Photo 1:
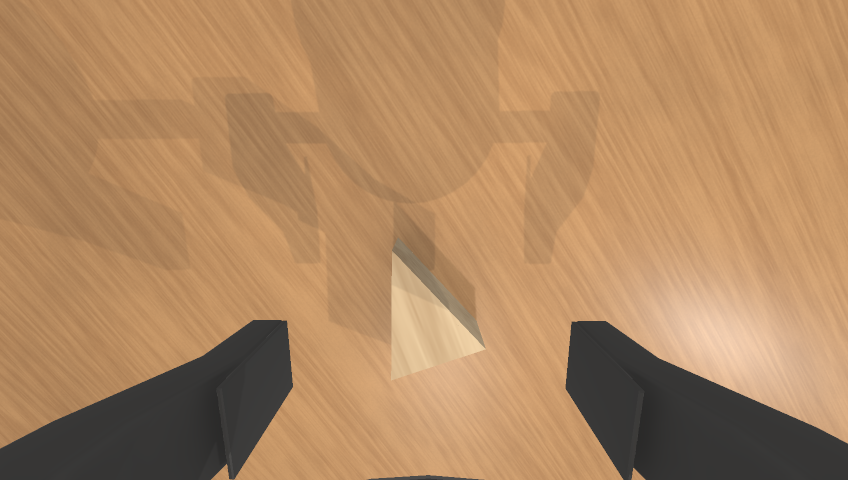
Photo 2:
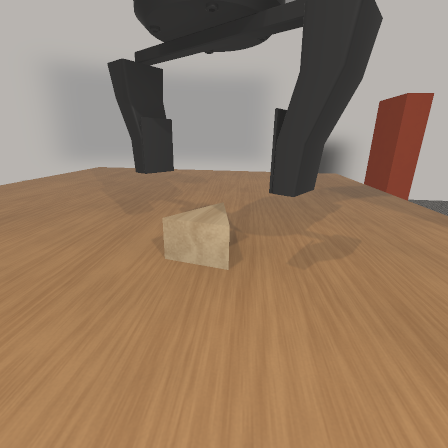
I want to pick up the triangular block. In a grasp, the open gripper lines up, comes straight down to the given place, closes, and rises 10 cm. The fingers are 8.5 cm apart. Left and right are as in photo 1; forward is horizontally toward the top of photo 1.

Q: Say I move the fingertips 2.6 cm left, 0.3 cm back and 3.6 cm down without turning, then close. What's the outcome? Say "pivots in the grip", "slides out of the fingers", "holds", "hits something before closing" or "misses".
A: hits something before closing

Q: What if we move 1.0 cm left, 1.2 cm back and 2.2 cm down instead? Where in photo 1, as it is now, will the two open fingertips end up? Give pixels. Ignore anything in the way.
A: (291, 349) and (515, 351)
